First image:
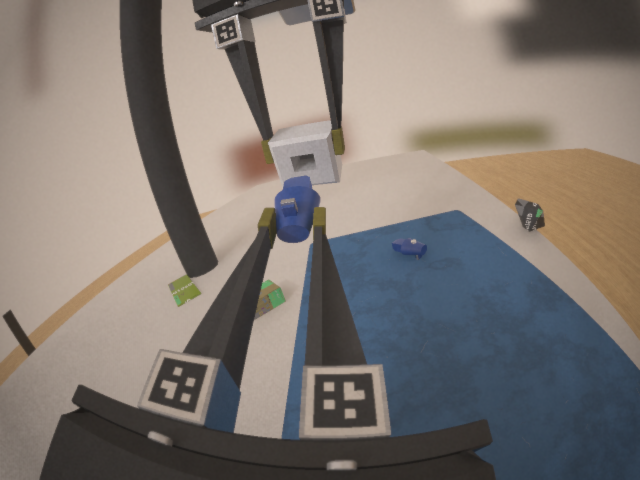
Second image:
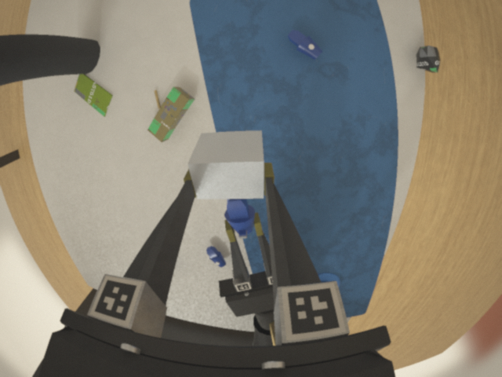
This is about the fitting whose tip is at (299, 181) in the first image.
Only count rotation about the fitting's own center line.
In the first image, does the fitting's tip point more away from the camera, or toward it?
Away

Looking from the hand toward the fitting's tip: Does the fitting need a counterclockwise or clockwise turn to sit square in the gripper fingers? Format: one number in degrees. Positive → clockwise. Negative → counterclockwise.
9
